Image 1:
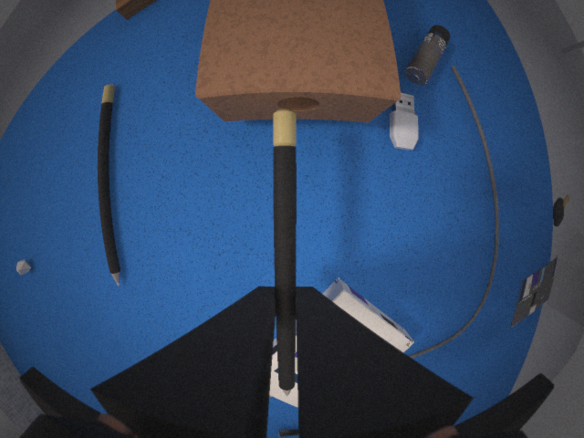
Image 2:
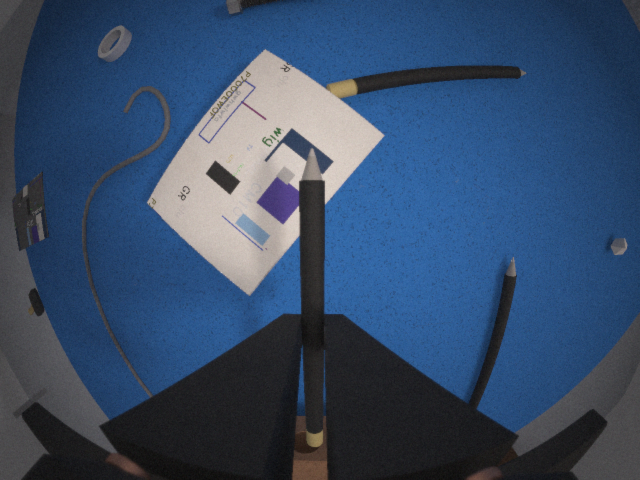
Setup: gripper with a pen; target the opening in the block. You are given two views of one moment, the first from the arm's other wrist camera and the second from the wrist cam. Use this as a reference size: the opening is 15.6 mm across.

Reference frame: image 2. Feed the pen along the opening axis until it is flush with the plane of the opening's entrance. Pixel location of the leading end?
(314, 445)

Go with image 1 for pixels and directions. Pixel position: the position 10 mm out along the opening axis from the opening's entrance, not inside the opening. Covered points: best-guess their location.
(298, 130)

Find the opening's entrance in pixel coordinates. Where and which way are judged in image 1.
(298, 104)

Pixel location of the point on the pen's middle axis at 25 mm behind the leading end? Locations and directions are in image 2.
(314, 413)

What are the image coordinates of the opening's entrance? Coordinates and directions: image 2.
(305, 442)

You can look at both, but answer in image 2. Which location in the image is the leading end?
(314, 441)

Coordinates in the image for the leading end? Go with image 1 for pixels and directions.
(284, 111)

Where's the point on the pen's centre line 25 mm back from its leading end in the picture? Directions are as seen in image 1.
(284, 180)

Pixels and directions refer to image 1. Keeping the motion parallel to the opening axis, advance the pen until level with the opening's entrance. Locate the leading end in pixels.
(284, 102)

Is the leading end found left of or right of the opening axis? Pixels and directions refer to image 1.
left

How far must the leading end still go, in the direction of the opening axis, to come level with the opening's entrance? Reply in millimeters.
3.6 mm

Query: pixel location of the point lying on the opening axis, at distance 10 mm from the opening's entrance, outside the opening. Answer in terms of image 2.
(304, 431)

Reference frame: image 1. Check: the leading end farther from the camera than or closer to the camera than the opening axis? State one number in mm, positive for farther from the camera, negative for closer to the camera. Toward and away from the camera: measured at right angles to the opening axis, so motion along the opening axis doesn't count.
-2.4

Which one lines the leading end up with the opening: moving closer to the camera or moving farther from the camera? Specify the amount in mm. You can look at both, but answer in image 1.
2.4 mm farther

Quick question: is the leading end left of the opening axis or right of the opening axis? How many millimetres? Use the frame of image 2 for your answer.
4.9 mm right

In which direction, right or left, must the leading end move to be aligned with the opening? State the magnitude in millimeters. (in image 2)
4.9 mm left
